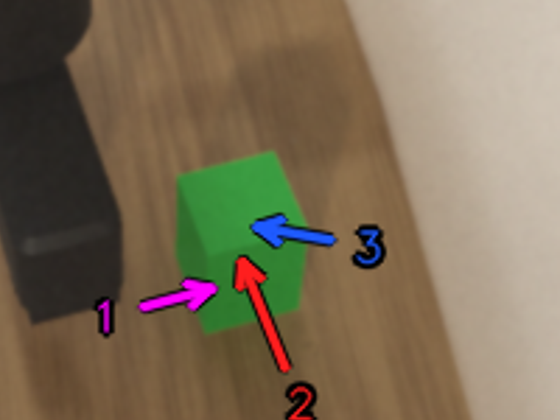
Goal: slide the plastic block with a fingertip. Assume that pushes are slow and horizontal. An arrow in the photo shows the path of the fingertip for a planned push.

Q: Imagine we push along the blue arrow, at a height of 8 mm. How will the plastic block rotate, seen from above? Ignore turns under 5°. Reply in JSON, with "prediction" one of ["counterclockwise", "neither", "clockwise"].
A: {"prediction": "counterclockwise"}
